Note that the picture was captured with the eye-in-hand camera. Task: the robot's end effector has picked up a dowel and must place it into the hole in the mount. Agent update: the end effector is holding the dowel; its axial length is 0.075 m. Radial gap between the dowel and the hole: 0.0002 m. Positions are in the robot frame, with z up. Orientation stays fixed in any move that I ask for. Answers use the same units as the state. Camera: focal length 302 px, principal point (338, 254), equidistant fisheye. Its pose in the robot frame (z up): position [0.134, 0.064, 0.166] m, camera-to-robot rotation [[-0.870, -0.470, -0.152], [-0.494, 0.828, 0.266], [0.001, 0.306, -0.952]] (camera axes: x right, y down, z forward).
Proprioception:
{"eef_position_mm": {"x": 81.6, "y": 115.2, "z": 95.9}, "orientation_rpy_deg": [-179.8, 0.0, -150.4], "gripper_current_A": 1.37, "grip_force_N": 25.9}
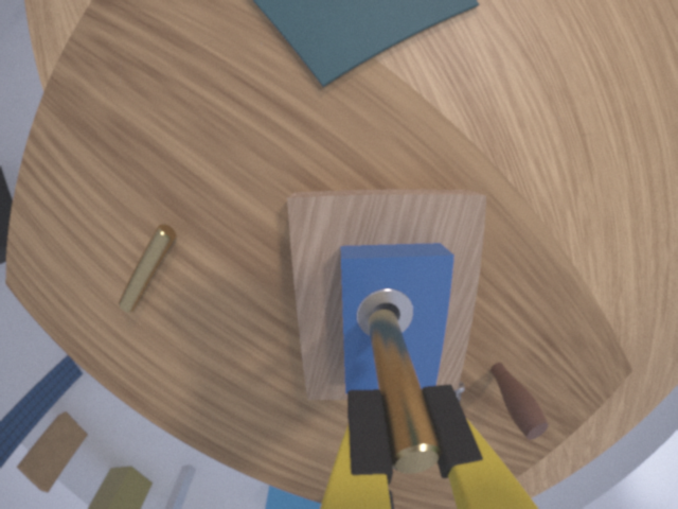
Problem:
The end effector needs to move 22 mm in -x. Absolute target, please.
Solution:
{"x": 59.6, "y": 115.2, "z": 95.9}
